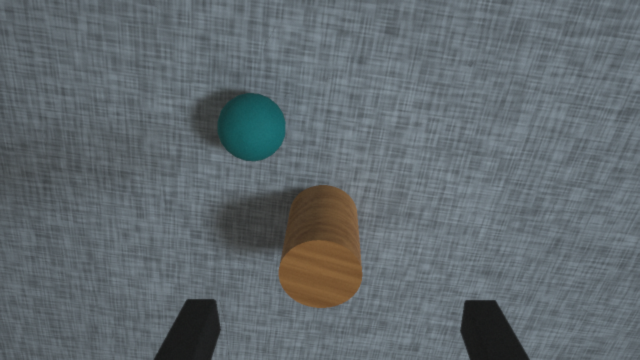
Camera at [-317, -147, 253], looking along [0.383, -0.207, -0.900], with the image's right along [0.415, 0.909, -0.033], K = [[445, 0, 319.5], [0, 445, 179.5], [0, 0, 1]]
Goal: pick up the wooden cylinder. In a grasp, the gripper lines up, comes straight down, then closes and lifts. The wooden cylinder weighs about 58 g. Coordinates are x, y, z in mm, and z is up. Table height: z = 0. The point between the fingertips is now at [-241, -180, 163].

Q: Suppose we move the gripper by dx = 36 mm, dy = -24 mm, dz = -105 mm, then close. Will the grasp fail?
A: Yes.

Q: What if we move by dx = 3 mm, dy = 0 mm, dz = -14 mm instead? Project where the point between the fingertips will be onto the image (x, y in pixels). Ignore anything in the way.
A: [342, 287]

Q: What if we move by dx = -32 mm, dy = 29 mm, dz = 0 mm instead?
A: [402, 173]

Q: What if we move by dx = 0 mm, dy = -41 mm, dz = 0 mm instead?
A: [205, 359]

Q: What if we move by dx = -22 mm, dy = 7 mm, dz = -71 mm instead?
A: [331, 138]
